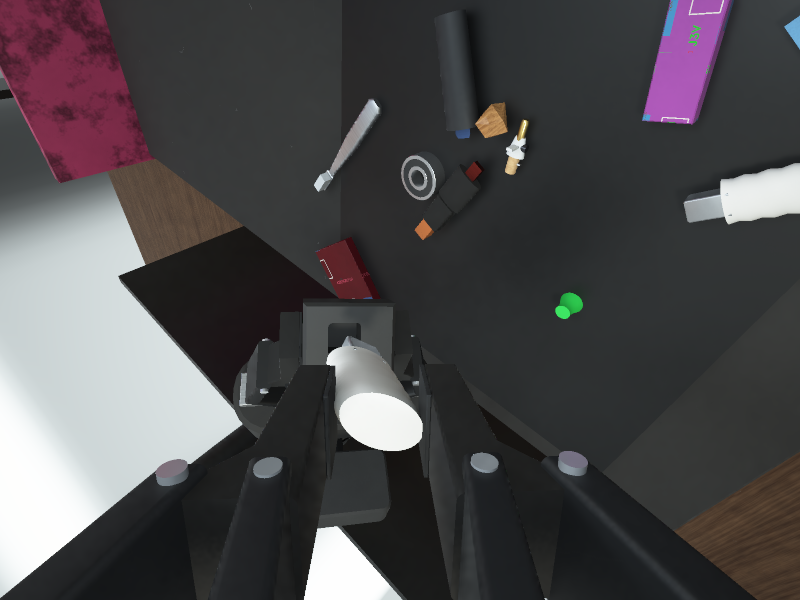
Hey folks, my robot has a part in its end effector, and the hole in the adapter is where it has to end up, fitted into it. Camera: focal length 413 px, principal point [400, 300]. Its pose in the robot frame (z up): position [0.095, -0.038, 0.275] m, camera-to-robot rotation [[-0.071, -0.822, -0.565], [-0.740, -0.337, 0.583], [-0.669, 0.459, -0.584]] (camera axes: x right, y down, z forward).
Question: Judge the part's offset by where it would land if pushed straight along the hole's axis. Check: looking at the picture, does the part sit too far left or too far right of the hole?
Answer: Too far right
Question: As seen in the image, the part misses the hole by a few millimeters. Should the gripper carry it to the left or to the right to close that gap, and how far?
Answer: To the left, 2 mm
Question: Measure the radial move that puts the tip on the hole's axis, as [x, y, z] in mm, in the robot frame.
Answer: [2.0, 1.5, 0.6]
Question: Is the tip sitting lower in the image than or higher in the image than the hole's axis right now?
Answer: lower
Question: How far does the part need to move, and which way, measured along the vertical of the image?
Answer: 2 mm toward the top
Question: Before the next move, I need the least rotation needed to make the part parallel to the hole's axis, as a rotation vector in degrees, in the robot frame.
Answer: [1, 1, 2]
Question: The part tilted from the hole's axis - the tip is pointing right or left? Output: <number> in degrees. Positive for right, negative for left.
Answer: 0
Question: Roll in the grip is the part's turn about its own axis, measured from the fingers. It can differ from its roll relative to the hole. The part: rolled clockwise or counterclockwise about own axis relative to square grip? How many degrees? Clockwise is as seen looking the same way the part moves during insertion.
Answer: 27° clockwise
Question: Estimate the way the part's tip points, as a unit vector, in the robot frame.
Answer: [-0.41, 0.78, -0.48]
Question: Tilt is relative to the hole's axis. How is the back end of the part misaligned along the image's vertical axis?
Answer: Tilted down
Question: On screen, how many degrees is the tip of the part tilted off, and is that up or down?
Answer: 2°, up
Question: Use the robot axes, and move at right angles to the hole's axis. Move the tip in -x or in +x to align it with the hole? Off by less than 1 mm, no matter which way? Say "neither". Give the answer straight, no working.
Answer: +x
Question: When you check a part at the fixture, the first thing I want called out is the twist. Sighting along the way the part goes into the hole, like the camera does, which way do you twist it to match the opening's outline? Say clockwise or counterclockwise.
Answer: counterclockwise
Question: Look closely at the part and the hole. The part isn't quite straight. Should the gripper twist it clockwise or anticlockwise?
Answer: anticlockwise
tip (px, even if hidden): [355, 356]
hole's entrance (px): [344, 339]
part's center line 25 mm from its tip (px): [363, 377]
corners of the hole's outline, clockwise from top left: [328, 323], [361, 322], [360, 354], [327, 355]
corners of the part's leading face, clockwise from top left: [347, 335], [376, 348], [362, 376], [333, 364]
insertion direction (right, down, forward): [-0.22, -0.11, 0.97]
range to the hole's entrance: 18.5 cm
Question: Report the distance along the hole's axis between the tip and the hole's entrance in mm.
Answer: Can't tell exactly from nearly end-on: probably 7 to 27 mm. A look from the side would settle it.
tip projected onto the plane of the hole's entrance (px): [348, 343]
